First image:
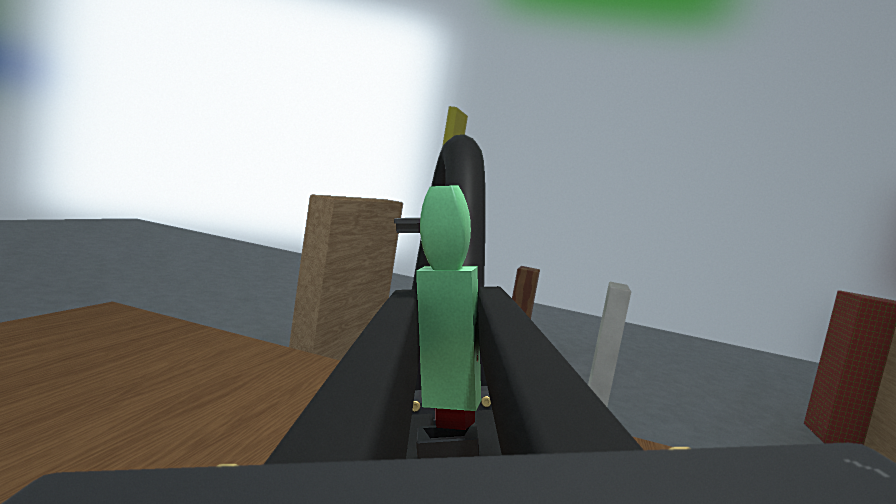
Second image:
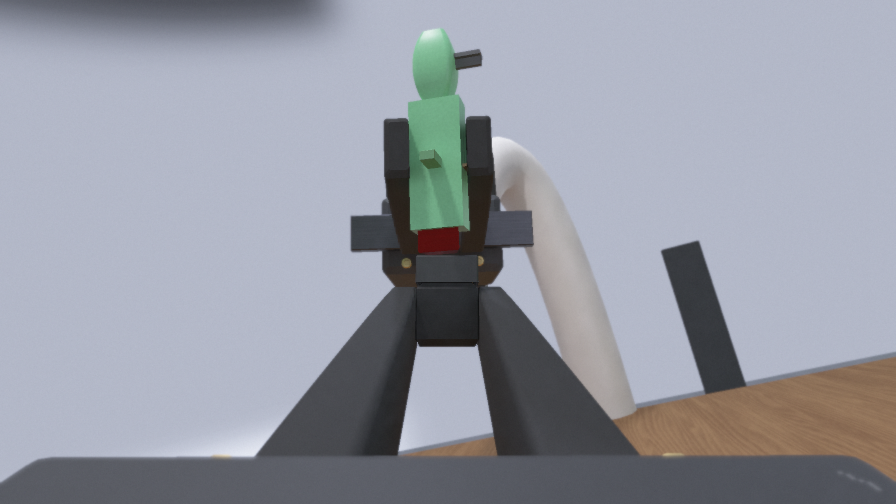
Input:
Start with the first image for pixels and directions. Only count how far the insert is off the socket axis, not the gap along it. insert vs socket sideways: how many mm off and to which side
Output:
2 mm, right

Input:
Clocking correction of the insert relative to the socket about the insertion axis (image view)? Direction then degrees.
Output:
CCW 15 deg

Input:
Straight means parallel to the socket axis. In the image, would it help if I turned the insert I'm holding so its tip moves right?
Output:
Yes
